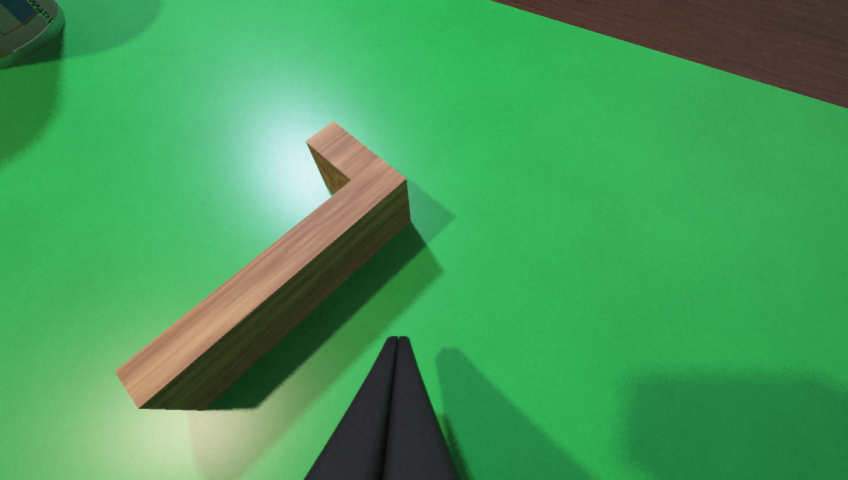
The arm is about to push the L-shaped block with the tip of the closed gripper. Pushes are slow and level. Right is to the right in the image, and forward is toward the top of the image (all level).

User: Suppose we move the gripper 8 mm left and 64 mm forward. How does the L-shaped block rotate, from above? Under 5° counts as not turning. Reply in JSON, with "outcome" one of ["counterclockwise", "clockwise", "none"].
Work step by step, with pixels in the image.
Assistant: The push goes from (398, 341) to (383, 178).
In the image, it goes mostly up.
The center of mass is at (306, 255). Projected to the push's height, it's at (299, 245).
The push's line passes right of the center of mass.
Pushing up, right of the center of mass, turns it counterclockwise.
Answer: {"outcome": "counterclockwise"}

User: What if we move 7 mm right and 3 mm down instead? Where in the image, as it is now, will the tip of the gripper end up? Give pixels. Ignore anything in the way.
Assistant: (421, 343)

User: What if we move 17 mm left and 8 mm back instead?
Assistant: (343, 368)

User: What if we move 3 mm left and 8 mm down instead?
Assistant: (392, 346)

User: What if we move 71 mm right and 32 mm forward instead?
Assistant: (599, 249)
